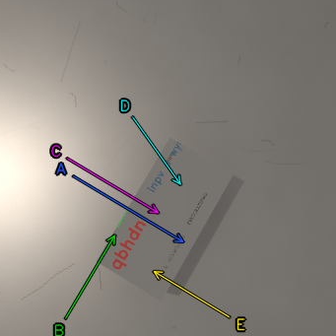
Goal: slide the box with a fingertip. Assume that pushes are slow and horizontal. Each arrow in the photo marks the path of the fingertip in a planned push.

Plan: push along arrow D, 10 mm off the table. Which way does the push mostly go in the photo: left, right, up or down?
down

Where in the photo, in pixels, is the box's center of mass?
(164, 216)

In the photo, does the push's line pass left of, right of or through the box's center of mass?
Right of it

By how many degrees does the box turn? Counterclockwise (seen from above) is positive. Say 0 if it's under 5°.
-32
